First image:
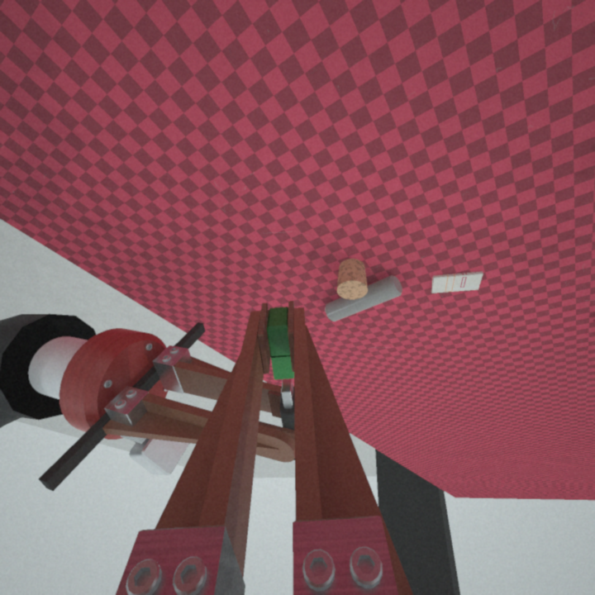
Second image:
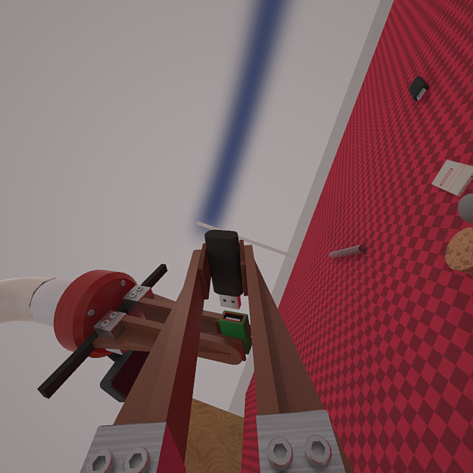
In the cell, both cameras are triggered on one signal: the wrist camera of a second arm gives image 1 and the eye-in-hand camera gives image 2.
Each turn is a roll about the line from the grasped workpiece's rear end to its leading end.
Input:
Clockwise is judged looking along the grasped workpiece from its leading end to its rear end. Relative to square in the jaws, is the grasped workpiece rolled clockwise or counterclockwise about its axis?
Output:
counterclockwise
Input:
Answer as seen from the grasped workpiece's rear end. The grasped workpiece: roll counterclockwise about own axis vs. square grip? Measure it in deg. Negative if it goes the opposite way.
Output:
-19.8
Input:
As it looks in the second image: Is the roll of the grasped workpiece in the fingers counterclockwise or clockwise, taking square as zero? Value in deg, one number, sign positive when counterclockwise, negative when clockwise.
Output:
-19.8
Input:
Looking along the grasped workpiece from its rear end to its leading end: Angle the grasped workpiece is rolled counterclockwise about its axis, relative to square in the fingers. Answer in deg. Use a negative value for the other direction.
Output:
-19.8
